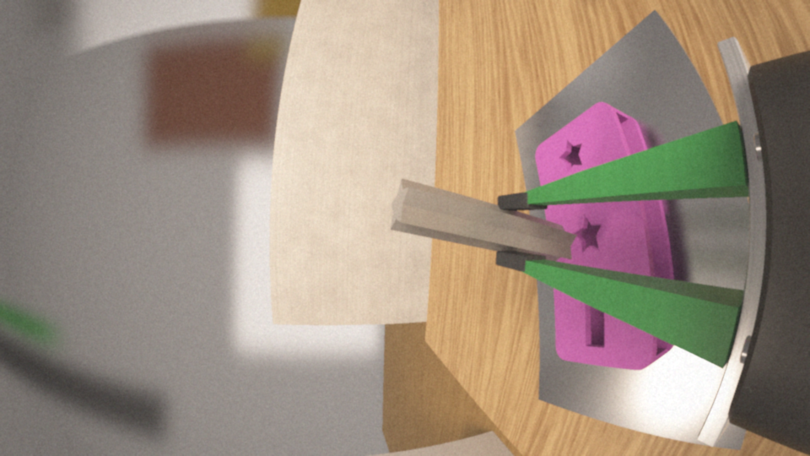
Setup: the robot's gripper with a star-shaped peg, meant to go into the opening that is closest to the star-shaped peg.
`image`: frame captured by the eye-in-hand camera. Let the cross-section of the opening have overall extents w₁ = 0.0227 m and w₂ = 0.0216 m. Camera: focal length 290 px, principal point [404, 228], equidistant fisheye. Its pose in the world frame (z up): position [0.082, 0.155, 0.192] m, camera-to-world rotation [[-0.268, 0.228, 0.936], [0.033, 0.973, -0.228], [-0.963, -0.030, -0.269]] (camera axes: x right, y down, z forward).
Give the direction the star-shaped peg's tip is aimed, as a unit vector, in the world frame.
[0.08, 0.15, -0.99]
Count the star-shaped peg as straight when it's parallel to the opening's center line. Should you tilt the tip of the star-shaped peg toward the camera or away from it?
toward
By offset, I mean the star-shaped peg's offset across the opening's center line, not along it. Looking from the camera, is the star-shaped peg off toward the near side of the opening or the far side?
Far side
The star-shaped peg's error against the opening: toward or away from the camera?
Away
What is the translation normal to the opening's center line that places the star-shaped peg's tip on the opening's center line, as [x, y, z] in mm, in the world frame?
[-3.5, -5.2, 0.0]
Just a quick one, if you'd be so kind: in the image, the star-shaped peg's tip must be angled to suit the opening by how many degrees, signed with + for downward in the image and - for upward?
-9°
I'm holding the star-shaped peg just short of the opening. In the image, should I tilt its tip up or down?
Up
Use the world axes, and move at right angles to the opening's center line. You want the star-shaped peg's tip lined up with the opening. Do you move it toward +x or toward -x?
-x
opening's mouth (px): [587, 235]
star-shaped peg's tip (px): [562, 244]
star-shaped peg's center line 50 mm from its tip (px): [495, 227]
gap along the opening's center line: 21 mm
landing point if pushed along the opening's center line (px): [584, 244]
